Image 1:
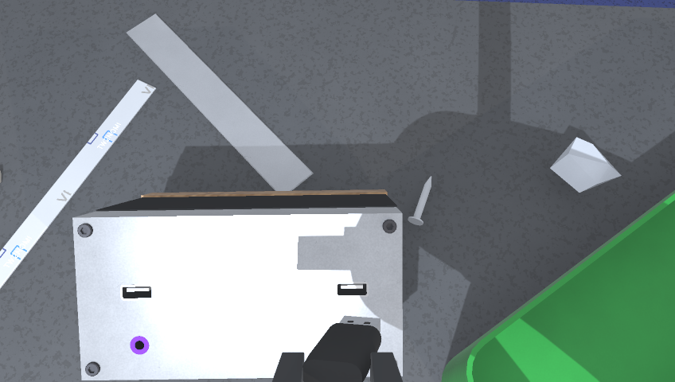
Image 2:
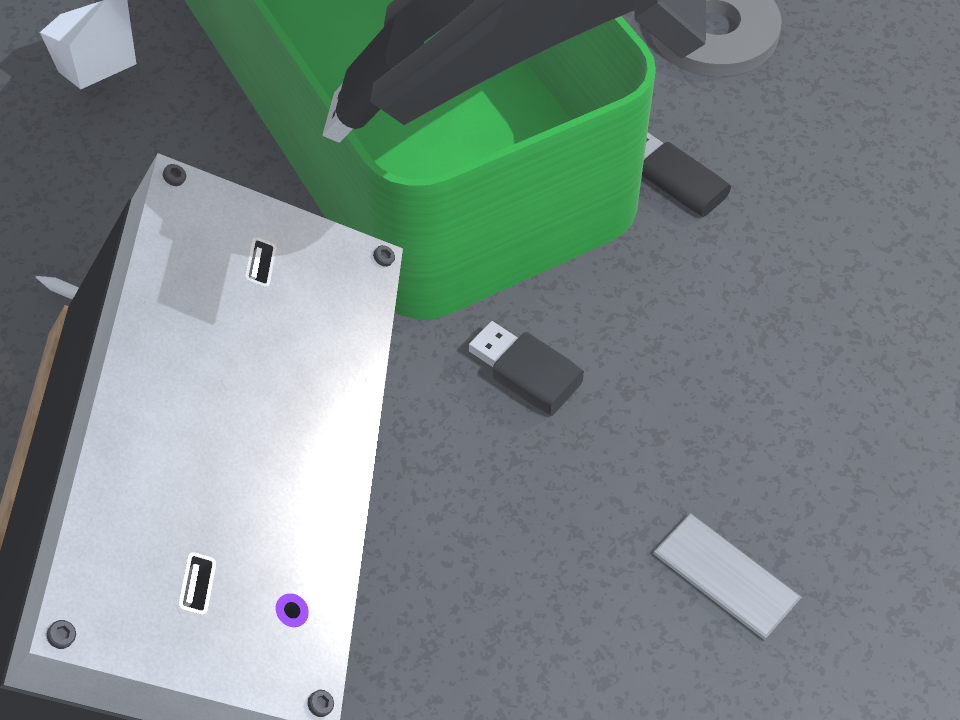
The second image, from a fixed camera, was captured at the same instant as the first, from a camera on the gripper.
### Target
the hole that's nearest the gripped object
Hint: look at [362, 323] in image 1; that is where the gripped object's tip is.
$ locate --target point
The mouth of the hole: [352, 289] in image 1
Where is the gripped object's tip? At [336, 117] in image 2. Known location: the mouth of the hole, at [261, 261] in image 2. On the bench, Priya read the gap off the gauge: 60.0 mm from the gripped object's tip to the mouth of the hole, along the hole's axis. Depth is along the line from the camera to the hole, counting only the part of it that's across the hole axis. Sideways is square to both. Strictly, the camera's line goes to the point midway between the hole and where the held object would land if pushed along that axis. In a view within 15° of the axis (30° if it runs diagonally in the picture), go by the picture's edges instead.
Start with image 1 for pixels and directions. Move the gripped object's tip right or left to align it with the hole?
Left
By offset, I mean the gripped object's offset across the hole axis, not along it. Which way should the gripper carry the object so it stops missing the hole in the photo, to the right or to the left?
It should carry it to the left.
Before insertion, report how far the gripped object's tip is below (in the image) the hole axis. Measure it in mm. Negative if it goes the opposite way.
-5
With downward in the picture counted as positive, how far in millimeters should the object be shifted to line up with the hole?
+5 mm
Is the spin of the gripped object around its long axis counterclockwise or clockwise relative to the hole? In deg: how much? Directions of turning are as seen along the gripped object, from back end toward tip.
Clockwise, 0.8°
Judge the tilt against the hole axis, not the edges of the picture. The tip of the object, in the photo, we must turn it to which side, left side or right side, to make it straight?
left
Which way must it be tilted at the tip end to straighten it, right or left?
left
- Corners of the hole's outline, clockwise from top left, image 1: [337, 283], [366, 283], [366, 295], [337, 295]
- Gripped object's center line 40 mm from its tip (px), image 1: [331, 374]
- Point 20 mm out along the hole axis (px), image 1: [353, 302]
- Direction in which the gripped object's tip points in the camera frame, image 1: [0.23, -0.08, 0.97]
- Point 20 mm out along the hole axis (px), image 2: [290, 221]
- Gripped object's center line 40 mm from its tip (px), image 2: [405, 43]
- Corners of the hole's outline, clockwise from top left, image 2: [255, 239], [273, 246], [266, 284], [248, 277]
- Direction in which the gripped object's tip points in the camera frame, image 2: [-0.44, 0.25, 0.86]
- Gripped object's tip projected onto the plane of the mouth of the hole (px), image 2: [244, 250]
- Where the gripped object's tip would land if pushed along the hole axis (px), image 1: [355, 277]
